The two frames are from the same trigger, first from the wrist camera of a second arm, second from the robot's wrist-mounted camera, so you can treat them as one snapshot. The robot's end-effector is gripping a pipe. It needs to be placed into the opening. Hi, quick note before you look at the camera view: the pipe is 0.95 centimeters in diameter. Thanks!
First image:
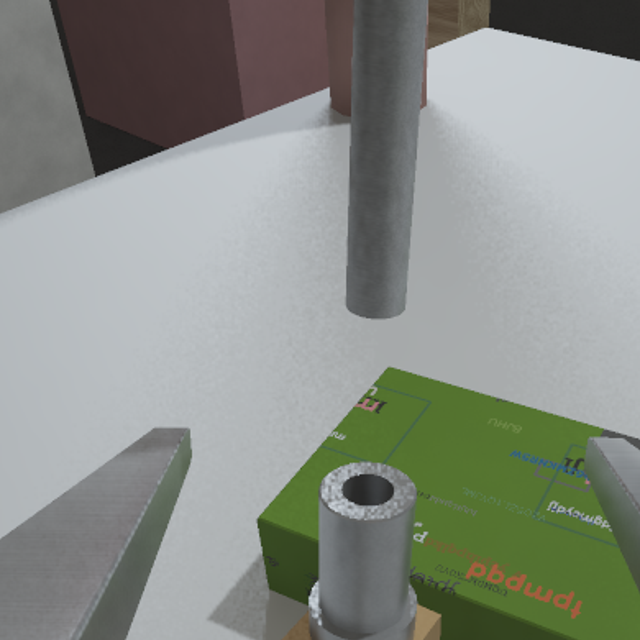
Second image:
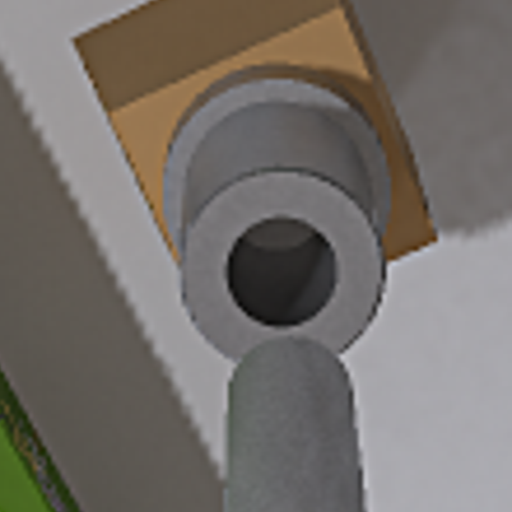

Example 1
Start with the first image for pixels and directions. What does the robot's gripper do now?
It's lined up and straight, so guide it straight in.
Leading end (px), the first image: (375, 305)
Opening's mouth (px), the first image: (368, 489)
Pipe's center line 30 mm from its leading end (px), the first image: (385, 103)
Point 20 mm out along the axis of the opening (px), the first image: (371, 397)
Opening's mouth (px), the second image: (281, 272)
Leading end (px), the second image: (290, 398)
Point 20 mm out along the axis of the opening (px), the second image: (286, 335)
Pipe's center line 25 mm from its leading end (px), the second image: (294, 507)
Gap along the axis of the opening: 37 mm
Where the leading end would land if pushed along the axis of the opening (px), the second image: (281, 273)
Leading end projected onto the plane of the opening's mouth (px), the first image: (367, 489)
